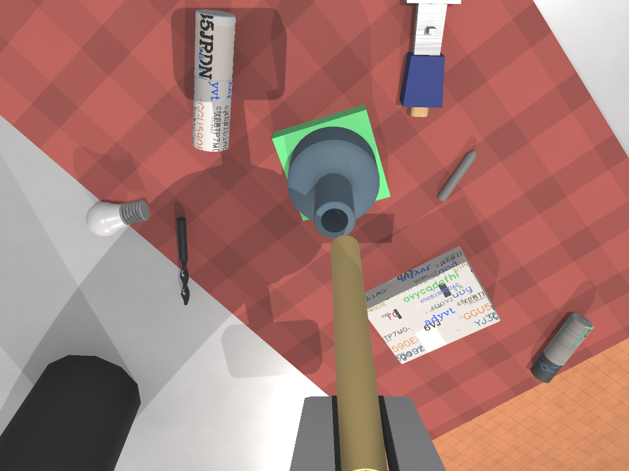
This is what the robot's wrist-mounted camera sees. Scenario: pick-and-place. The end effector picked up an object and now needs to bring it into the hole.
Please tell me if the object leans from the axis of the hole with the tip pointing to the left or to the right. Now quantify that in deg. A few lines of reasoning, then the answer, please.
Tip at (344, 247)
50 mm back along its center line: (352, 338)
If it were straight, that would be at (350, 333)
The difference has a component of 1.9 px to the right
At about 3.37 px/mm, that's 1.9 / 3.37 = 0.6 mm
Its tail end leans asin(0.6 / 50) = 1° that way, so its tip points to the left
Final answer: Left, 1°

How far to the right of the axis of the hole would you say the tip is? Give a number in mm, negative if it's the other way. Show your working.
Tip at (344, 247), hole at (334, 220)
Gap along the axis ≈ 26.1 mm
Pushed straight in, it lands at (342, 216)
Its miss has a component of 8.5 px to the right
Scale that way ≈ 2.34 px/mm
Offset = 8.5 / 2.34 = 3.6 mm
Final answer: 3.6

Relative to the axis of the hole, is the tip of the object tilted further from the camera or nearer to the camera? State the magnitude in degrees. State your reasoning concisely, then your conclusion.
If it were straight, the object would be seen about 31° from end-on
It's seen about 33° from end-on
Its tail end leans 33 - 31 = 2° further from the camera, so its tip points nearer to the camera
Final answer: Nearer, 2°

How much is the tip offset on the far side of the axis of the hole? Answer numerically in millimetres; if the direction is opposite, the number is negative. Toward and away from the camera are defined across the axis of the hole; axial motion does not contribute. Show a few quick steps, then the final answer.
Tip at (344, 247), hole at (334, 220)
Gap along the axis ≈ 26.1 mm
Pushed straight in, it lands at (342, 216)
Its miss has a component of 4.2 px nearer to the camera
Scale that way ≈ 2.07 px/mm
Offset = 4.2 / 2.07 = 2.0 mm
Final answer: -2.0
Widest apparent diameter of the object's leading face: 28 px
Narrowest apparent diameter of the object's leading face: 24 px
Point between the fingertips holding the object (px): (357, 402)
